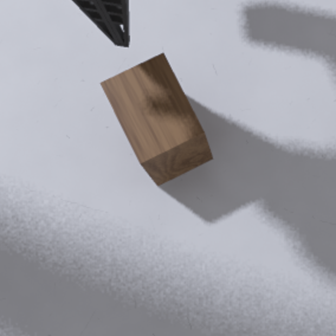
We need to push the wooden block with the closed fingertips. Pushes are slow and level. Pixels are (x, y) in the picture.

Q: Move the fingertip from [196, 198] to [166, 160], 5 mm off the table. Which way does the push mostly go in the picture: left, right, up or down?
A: up

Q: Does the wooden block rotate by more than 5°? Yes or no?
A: Yes
